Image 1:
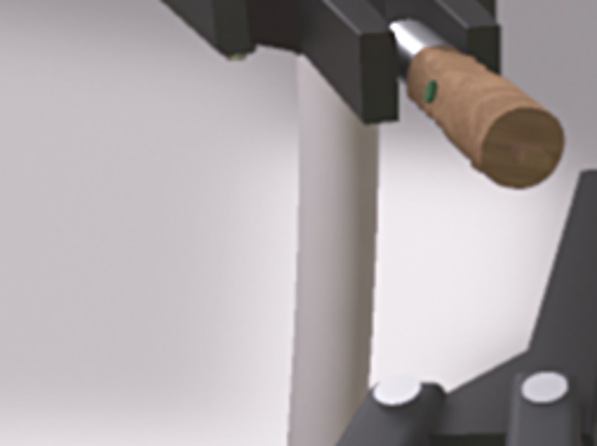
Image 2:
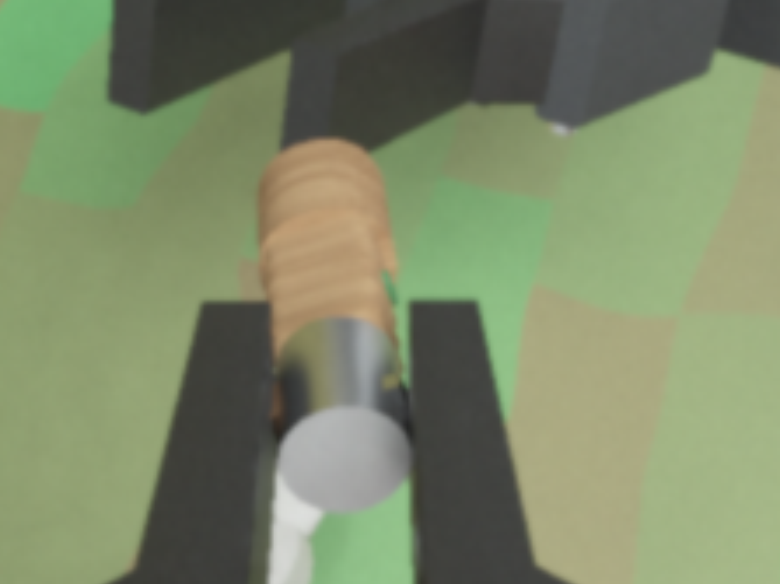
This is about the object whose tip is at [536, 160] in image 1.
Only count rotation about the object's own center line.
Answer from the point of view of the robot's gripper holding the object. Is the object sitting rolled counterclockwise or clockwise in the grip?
Counterclockwise
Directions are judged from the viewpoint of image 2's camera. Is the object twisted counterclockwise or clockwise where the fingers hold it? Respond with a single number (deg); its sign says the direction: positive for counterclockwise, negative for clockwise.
17
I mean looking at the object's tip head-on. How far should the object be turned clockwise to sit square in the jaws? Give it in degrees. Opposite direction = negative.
-17
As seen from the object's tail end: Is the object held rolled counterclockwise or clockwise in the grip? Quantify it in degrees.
Counterclockwise, 17°
